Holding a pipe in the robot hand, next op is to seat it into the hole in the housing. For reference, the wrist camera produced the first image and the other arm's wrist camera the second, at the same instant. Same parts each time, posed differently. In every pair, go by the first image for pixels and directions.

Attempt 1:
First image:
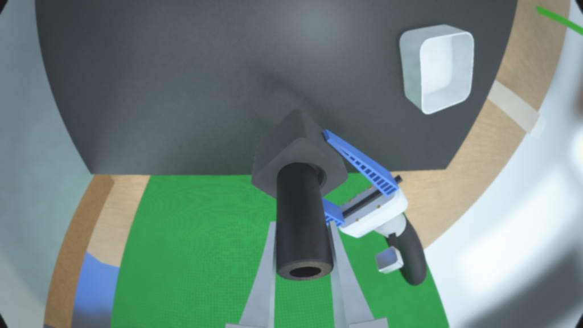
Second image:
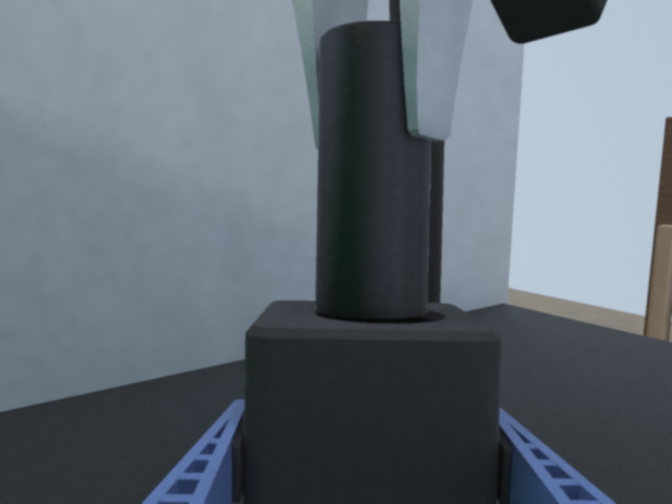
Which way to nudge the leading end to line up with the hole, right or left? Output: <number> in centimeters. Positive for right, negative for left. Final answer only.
0.55
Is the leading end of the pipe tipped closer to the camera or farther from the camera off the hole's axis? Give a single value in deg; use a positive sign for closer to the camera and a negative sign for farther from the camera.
0
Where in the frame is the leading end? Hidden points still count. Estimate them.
(297, 178)
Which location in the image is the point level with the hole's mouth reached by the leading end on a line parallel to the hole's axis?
(297, 178)

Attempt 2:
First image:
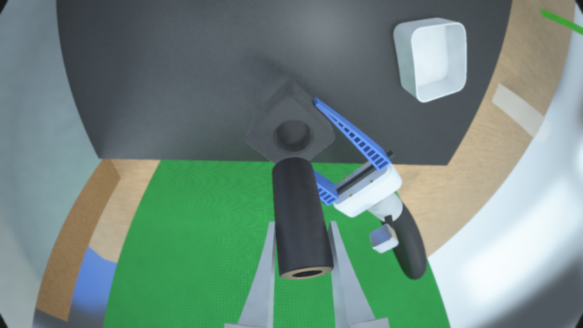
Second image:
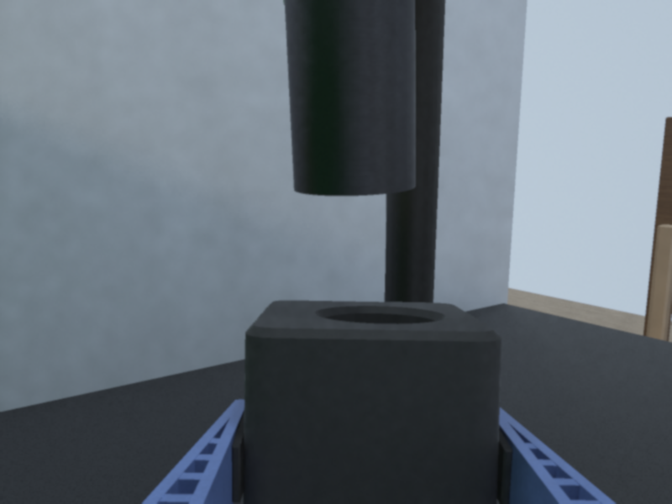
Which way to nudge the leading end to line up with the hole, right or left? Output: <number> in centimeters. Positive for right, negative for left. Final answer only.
0.11
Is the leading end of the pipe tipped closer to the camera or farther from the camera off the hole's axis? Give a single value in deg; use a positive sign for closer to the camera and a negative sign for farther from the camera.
10
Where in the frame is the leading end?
(292, 171)
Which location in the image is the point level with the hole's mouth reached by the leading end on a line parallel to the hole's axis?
(292, 147)

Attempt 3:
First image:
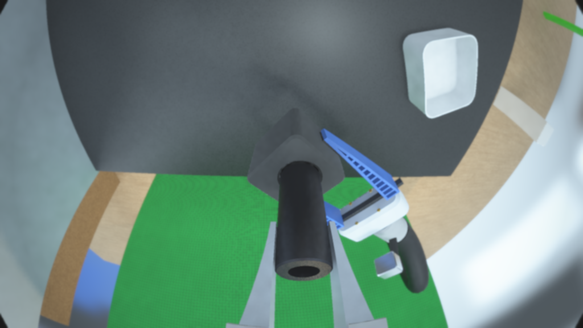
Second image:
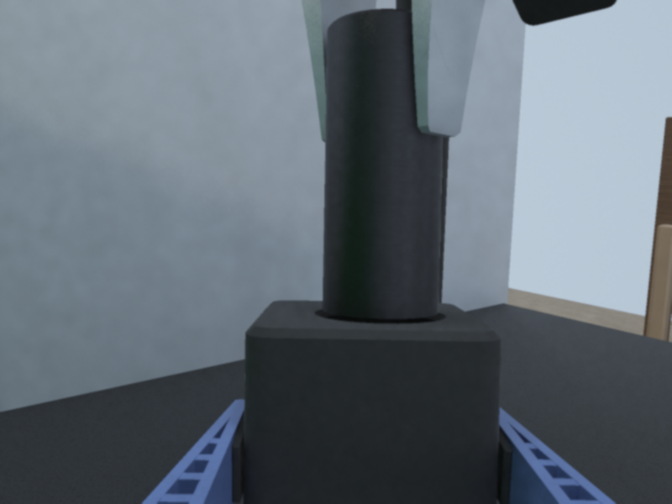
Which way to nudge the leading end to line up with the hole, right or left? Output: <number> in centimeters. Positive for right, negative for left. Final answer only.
0.00
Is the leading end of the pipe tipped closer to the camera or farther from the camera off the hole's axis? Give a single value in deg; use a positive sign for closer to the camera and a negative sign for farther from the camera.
0
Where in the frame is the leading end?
(300, 179)
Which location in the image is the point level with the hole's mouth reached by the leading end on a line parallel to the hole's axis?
(300, 178)
